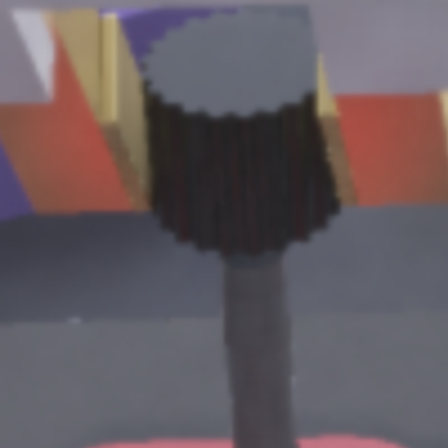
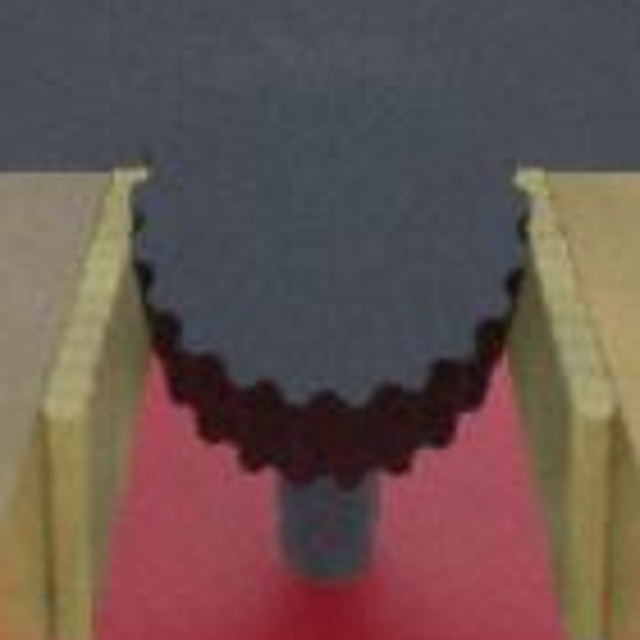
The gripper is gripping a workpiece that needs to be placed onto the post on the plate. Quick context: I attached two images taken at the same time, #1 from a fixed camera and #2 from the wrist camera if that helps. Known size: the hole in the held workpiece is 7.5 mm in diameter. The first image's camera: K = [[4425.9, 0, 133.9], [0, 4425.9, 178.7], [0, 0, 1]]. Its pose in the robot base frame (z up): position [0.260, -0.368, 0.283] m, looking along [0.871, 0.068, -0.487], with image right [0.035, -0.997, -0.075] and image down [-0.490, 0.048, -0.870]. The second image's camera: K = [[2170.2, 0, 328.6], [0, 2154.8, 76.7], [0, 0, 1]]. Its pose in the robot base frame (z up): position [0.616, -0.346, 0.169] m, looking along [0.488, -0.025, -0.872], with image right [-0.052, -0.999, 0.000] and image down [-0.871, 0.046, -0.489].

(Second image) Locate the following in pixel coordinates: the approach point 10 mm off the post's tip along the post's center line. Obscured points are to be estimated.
(328, 288)
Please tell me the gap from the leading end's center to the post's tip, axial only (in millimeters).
6.2 mm
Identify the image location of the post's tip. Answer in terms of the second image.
(328, 356)
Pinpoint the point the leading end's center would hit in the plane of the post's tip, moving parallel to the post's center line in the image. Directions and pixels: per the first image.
(252, 252)
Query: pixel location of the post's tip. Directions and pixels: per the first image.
(252, 251)
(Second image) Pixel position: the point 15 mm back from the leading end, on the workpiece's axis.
(330, 227)
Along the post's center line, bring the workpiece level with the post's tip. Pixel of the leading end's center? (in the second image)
(328, 357)
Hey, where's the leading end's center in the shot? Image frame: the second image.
(328, 316)
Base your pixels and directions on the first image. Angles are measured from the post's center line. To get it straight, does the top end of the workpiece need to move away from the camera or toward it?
Away
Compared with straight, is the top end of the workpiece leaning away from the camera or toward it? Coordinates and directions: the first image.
Toward
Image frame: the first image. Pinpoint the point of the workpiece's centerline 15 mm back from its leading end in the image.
(239, 82)
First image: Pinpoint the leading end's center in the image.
(248, 201)
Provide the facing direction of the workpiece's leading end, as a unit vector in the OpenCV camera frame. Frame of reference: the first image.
[0.08, 0.82, 0.56]
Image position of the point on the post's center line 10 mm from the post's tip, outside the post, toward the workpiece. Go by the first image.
(246, 169)
